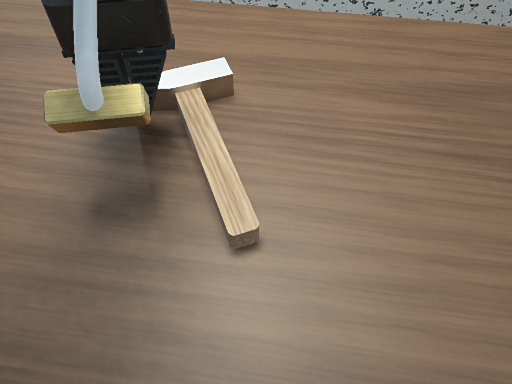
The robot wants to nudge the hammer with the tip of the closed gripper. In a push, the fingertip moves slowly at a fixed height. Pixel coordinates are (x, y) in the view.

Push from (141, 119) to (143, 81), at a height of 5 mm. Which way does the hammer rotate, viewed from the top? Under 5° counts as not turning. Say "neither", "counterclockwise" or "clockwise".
clockwise
